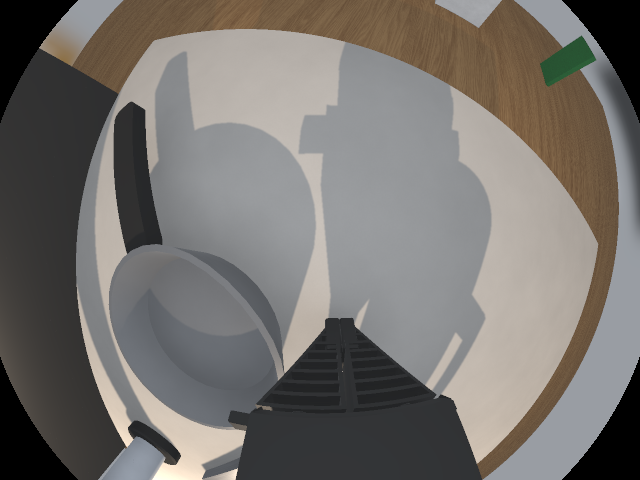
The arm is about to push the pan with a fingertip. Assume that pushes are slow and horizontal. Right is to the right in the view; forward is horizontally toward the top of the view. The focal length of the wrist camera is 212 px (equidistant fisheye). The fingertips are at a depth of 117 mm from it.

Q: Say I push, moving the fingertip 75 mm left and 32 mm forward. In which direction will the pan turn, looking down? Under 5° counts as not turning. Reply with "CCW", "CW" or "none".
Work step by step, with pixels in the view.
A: The push goes from (338, 329) to (213, 273).
In the view, it goes mostly left.
The center of mass is at (189, 326). Projected to the push's height, it's at (195, 322).
The push's line passes above the center of mass.
Pushing left, above the center of mass, turns it counterclockwise.
Answer: CCW

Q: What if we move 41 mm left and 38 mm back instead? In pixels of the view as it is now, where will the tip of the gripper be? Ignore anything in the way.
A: (275, 374)
